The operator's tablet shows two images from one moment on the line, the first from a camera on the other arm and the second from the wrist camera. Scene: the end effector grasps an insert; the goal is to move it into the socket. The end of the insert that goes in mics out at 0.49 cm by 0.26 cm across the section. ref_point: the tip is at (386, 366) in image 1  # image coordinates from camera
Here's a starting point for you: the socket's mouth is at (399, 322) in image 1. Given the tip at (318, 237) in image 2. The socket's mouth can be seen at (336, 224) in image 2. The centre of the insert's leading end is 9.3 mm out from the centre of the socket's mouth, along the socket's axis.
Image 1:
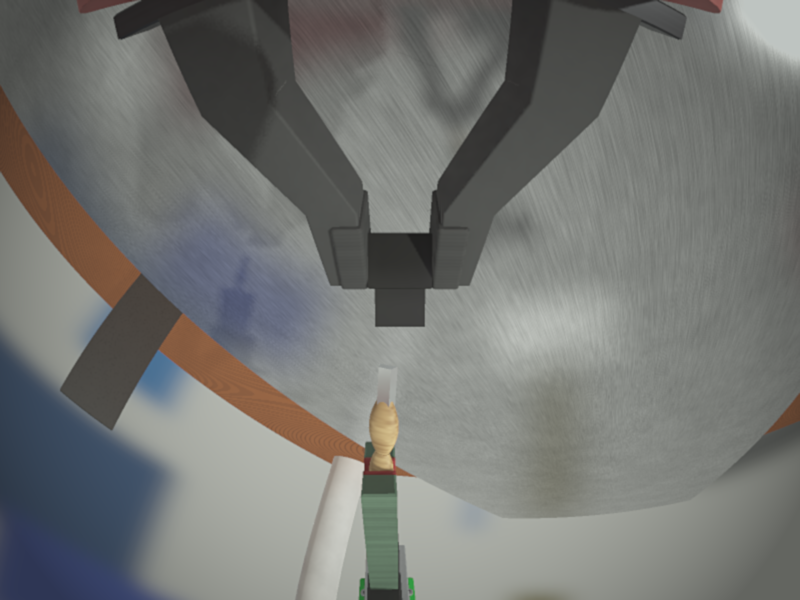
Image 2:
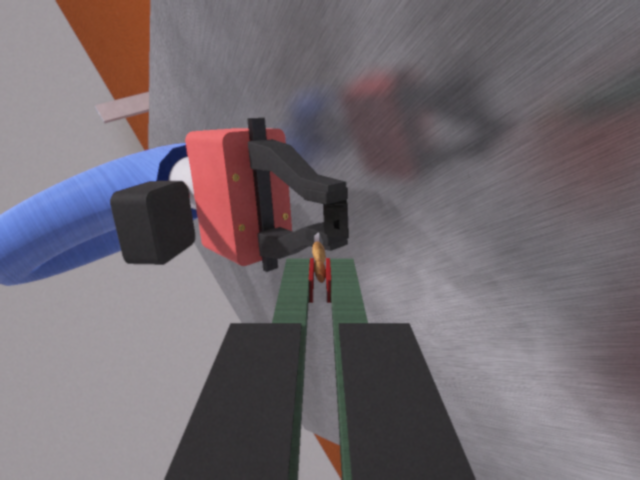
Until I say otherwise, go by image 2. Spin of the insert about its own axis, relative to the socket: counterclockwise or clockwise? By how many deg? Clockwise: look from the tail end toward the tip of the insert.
Counterclockwise, 21 degrees
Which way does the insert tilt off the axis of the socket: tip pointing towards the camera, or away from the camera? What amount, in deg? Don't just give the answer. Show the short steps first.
If it were straight, the insert would be seen about 19° from end-on
It's seen about 22° from end-on
Its tail end leans 22 - 19 = 3° away from the camera, so its tip points towards the camera
Final answer: Towards, 3 degrees
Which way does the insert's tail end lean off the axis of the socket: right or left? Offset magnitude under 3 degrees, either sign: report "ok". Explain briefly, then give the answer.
Tip at (318, 237)
30 mm back along its center line: (319, 265)
If it were straight, that would be at (318, 260)
The difference has a component of 1.4 px right
At about 2.42 px/mm, that's 1.4 / 2.42 = 0.6 mm
Its tail end leans asin(0.6 / 30) = 1° that way, so its tip points left
Final answer: ok
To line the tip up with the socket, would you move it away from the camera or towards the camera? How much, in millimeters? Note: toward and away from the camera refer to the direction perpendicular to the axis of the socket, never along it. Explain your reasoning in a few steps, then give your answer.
Image 2: tip at (318, 237), socket at (336, 224)
Image 1: tip at (386, 366), socket at (399, 322)
Let g be the gap along the axis, d the offset away from image 2's camera, and s the offset to the right in image 2
s ≈ -9.5 mm
In image 2 it looks 4.9 mm out along the axis: 0.29 g + 0.95 d + 0.08 s = 4.9
In image 1 it looks 11.2 mm out along the axis: 0.97 g - 0.01 d - 0.23 s = 11.2
Solving: g = 9.3 mm, d = 3.1 mm
Final answer: Towards, 3.1 mm
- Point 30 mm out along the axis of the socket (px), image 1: (399, 419)
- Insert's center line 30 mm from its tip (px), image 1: (381, 460)
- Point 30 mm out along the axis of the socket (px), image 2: (339, 244)
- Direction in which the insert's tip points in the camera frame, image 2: [-0.02, -0.38, 0.92]
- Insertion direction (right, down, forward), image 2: [0.00, -0.33, 0.95]
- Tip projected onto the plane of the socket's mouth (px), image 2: (318, 231)
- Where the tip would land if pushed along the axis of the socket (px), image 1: (386, 331)
